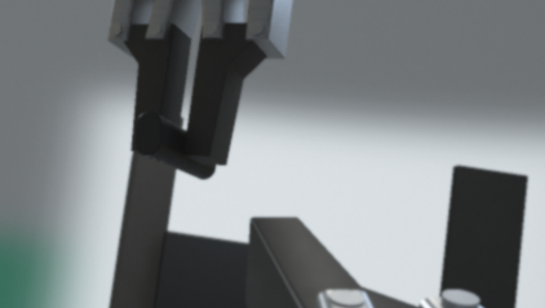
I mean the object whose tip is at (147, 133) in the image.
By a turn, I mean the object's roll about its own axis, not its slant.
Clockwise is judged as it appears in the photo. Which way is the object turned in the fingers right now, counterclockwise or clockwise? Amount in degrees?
Counterclockwise, 9°
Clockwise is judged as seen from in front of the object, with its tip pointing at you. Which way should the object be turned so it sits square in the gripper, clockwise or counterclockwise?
Clockwise
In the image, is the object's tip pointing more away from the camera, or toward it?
Toward
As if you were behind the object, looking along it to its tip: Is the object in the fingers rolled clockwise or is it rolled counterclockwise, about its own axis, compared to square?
Clockwise
